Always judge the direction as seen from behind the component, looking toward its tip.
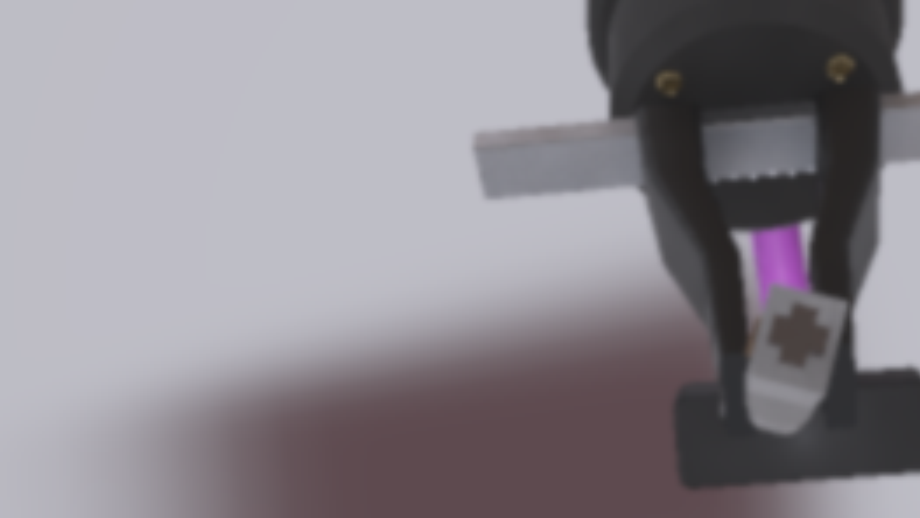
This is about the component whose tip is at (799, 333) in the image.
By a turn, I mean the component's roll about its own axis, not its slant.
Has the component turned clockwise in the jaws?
No
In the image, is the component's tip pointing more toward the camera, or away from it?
Toward
